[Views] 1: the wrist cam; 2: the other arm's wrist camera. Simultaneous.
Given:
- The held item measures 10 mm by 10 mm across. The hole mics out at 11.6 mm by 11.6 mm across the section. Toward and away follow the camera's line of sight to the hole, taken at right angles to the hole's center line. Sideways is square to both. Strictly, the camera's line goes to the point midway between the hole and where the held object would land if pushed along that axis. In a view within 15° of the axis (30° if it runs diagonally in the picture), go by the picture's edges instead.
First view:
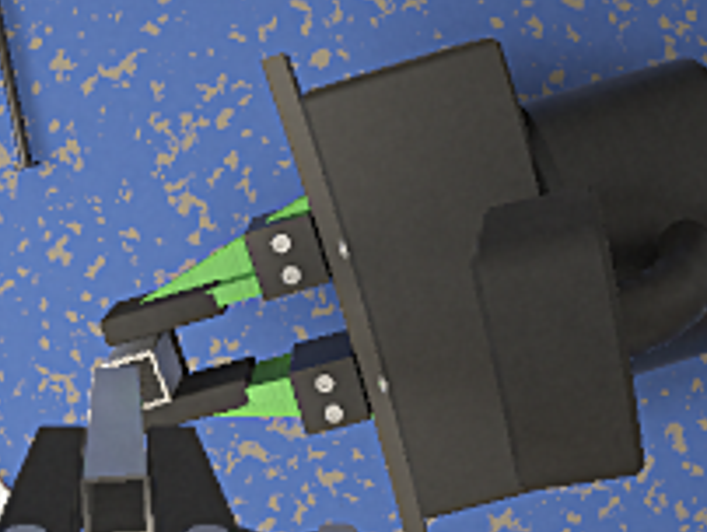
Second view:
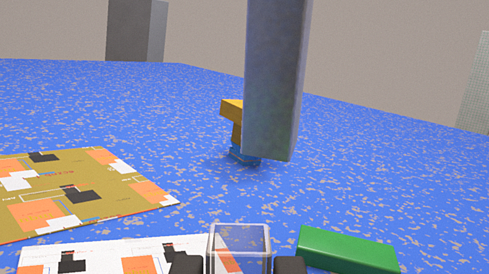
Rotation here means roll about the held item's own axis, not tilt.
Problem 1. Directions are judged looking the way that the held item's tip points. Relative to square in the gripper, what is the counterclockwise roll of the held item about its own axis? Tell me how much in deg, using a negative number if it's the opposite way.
4
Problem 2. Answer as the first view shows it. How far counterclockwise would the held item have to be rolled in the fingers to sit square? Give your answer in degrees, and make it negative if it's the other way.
-4
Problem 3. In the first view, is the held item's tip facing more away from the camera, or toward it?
Away
